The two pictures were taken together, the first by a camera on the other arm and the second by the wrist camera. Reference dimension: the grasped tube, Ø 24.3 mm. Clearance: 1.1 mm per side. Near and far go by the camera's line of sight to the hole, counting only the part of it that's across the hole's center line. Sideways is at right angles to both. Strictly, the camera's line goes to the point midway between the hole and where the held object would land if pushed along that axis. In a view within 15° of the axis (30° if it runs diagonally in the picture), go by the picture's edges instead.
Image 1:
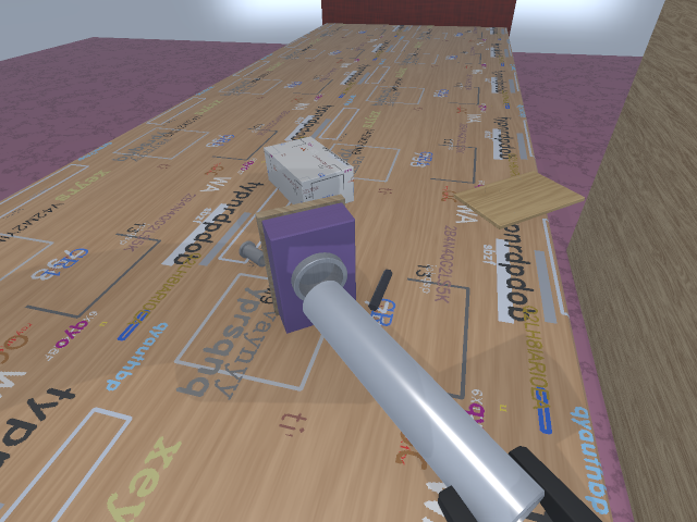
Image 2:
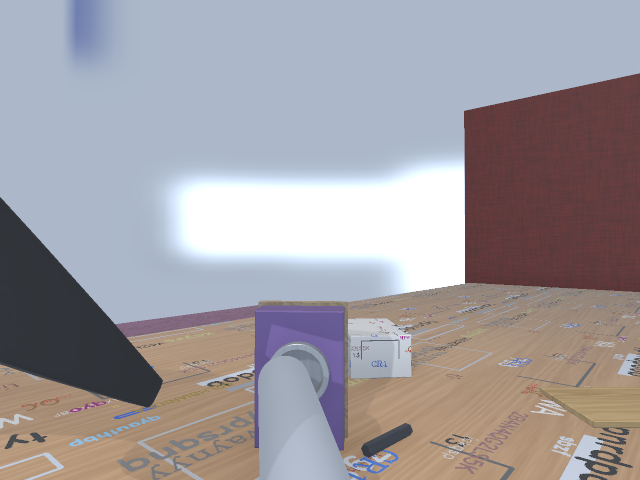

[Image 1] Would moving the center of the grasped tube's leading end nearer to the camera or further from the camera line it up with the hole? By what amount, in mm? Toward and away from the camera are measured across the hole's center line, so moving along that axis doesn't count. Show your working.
Image 1: tip at (322, 299), hole at (321, 281)
Image 2: tip at (283, 381), hole at (297, 375)
Let g be the gap along the axis, d the offset away from image 1's camera, and s the offset to the right in image 1
s ≈ -4.1 mm
In image 1 it looks 8.6 mm out along the axis: 0.69 g + 0.72 d + 0.01 s = 8.6
In image 2 it looks -5.2 mm across the axis (right is positive): 0.61 d + 0.79 s = -5.2
Solving: g = 15.9 mm, d = -3.2 mm
Final answer: further, 3.2 mm
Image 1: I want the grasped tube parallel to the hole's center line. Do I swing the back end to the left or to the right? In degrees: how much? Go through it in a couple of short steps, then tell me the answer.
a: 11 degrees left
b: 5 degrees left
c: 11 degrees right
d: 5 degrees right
Tip at (322, 299)
50 mm back along its center line: (379, 362)
If it were straight, that would be at (359, 371)
The difference has a component of 21.9 px to the right
At about 2.22 px/mm, that's 21.9 / 2.22 = 9.9 mm
Its back end leans asin(9.9 / 50) = 11° that way, so its tip points to the left
Final answer: a
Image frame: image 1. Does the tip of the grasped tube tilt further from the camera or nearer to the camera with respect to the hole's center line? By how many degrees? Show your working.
If it were straight, the grasped tube would be seen about 46° from end-on
It's seen about 51° from end-on
Its back end leans 51 - 46 = 5° further from the camera, so its tip points nearer to the camera
Final answer: nearer, 5 degrees
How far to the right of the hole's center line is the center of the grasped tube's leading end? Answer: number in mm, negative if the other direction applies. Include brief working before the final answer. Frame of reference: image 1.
Tip at (322, 299), hole at (321, 281)
Gap along the axis ≈ 15.9 mm
Pushed straight in, it lands at (313, 281)
Its miss has a component of 7.3 px to the left
Scale that way ≈ 1.77 px/mm
Offset = 7.3 / 1.77 = 4.1 mm
Final answer: -4.1
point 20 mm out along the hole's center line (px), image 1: (333, 304)
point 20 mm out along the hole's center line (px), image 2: (292, 388)
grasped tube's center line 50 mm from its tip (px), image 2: (292, 425)
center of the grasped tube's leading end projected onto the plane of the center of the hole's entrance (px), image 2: (288, 371)
